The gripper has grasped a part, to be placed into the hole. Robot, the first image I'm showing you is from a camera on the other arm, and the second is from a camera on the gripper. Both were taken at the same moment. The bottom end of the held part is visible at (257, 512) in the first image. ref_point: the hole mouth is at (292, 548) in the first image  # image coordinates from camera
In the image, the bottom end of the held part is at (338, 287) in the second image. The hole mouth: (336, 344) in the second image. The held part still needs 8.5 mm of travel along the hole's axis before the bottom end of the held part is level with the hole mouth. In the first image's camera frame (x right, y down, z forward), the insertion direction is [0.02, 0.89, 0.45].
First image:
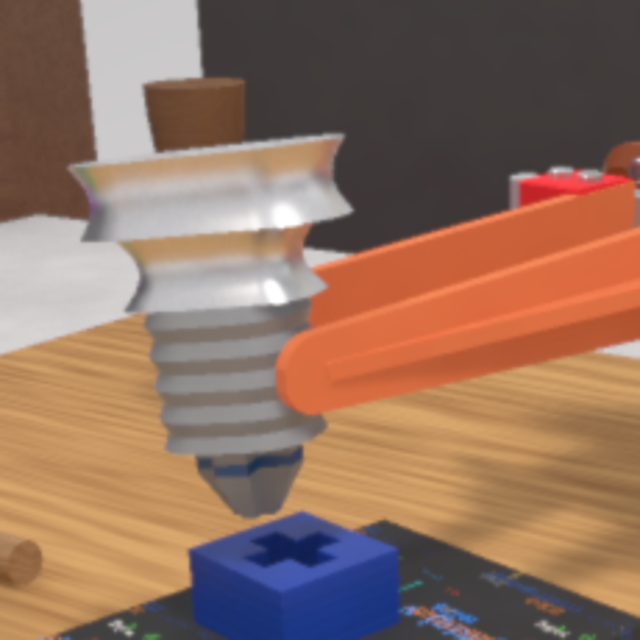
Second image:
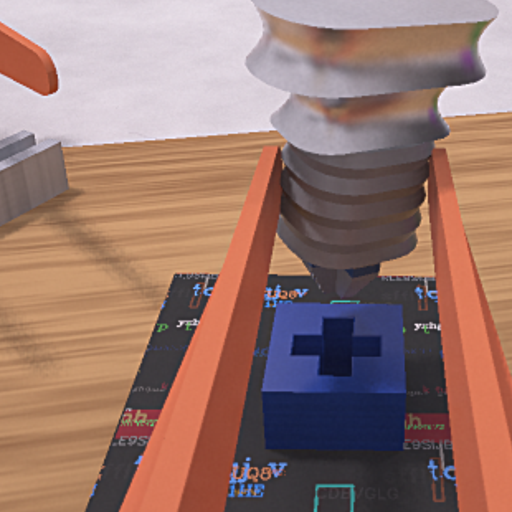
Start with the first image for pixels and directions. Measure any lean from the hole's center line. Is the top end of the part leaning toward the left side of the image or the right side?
Left side
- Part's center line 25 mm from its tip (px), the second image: (354, 173)
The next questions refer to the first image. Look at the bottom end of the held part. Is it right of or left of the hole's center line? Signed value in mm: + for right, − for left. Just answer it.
-5.4
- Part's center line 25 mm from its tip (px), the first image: (235, 361)
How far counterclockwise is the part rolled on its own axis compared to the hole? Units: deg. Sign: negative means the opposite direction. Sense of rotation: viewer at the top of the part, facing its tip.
32
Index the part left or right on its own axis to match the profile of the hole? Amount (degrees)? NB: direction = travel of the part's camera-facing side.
32 degrees left
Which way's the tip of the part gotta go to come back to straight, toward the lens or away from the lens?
Away
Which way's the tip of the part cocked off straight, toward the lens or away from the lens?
Toward
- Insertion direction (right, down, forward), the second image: [0.00, 0.90, 0.45]
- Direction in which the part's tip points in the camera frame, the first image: [0.11, 0.92, 0.37]
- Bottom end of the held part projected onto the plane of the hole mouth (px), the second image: (338, 322)
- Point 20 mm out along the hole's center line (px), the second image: (335, 256)
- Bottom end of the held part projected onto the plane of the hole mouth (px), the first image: (260, 559)
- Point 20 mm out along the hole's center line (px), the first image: (286, 435)
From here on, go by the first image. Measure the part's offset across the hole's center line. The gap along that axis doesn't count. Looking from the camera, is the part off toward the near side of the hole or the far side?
Near side
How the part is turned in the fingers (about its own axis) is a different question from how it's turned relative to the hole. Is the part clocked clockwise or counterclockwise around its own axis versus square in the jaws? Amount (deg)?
32 degrees counterclockwise
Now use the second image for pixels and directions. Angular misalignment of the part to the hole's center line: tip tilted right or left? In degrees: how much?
7 degrees left
